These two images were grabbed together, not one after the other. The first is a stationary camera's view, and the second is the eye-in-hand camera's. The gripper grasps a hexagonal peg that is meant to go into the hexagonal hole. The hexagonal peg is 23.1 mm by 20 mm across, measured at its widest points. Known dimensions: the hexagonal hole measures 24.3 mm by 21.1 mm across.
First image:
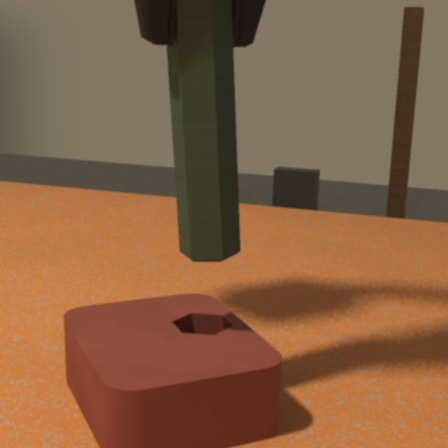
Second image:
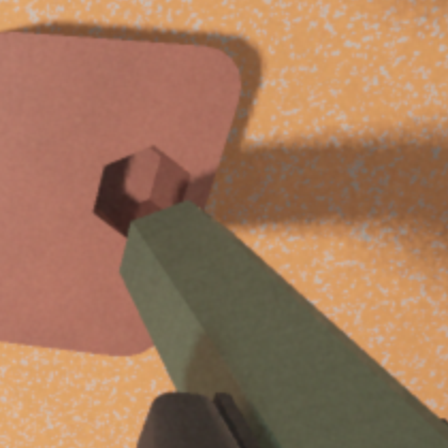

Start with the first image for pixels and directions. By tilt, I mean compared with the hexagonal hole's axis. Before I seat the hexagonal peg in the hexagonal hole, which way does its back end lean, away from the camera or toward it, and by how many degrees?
Toward the camera, by 2.2 degrees.

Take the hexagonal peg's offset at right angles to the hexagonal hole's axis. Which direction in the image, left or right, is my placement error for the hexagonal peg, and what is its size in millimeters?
Right, 2.6 mm

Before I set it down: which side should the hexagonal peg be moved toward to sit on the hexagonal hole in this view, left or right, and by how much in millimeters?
Left, 2.6 millimeters

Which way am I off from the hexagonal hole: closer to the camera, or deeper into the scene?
Closer to the camera.

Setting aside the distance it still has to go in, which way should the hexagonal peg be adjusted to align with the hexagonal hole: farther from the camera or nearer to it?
Farther

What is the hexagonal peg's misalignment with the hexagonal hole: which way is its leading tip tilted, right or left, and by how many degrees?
Right, 3.7 degrees

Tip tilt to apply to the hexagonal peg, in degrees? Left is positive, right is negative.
+3.7°

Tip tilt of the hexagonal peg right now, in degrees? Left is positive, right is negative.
-3.7°
